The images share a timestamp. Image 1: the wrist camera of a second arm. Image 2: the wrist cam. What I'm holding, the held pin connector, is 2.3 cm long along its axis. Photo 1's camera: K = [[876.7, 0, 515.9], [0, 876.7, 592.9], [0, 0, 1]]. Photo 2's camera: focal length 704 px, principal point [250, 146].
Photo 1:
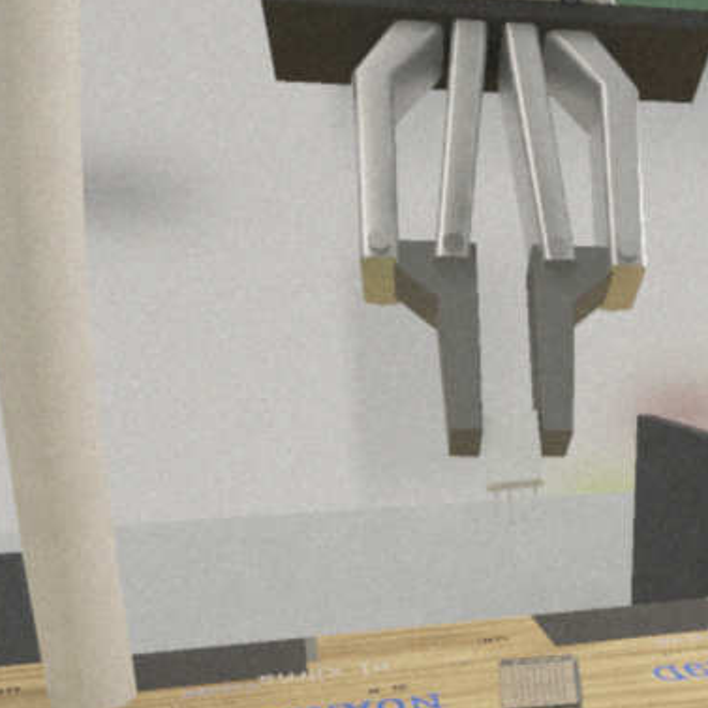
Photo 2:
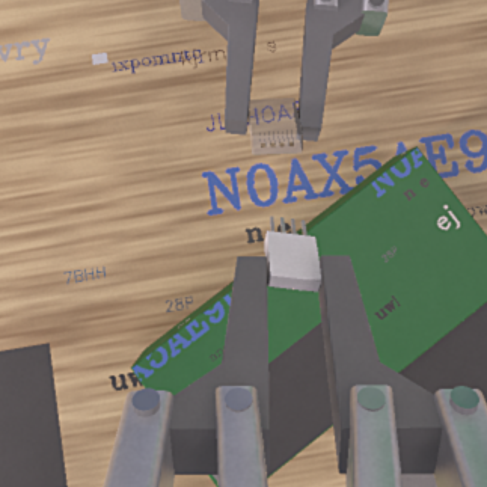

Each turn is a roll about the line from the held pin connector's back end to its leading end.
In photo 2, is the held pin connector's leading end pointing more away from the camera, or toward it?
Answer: away

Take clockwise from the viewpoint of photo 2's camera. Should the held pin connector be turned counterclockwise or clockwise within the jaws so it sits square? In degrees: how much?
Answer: counterclockwise, 11°
